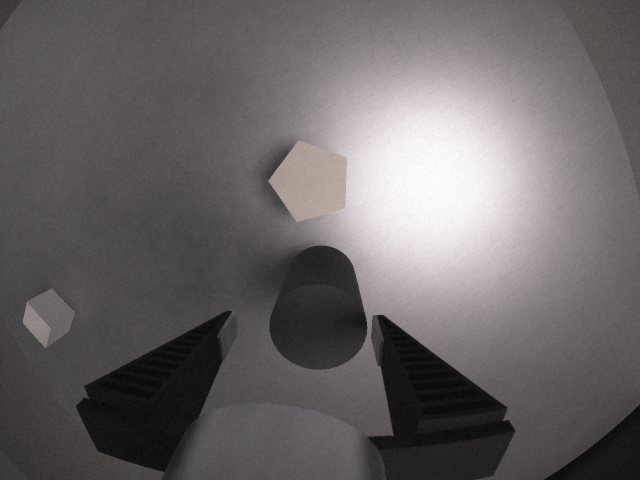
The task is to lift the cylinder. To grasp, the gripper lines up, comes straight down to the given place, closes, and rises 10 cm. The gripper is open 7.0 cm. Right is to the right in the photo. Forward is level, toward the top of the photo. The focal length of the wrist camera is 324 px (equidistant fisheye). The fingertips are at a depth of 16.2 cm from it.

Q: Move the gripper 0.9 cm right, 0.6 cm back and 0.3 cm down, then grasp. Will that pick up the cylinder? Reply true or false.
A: false

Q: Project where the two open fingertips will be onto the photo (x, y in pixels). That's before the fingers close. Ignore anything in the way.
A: [255, 329] and [386, 332]

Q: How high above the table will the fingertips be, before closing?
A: 8.7 cm
